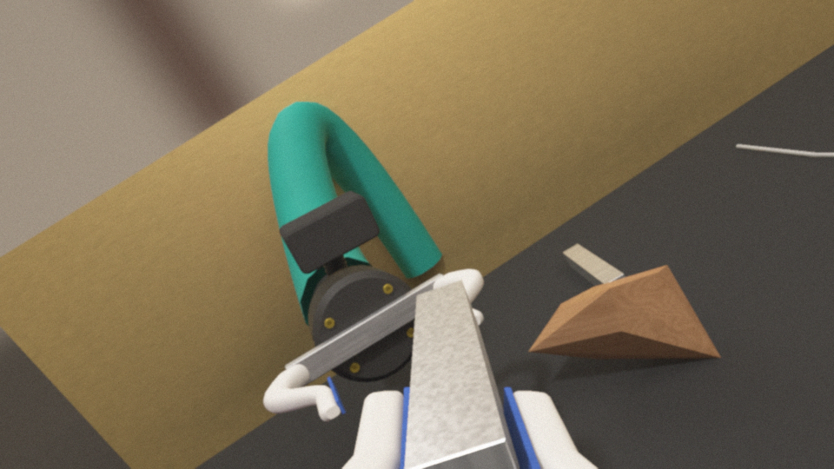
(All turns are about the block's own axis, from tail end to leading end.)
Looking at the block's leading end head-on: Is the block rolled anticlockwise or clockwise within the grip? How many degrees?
clockwise, 20 deg

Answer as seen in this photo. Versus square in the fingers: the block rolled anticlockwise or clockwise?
anticlockwise

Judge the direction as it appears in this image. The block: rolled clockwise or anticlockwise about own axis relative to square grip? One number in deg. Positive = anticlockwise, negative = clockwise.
20

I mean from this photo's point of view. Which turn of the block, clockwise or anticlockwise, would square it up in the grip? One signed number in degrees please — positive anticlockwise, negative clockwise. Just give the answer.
-20
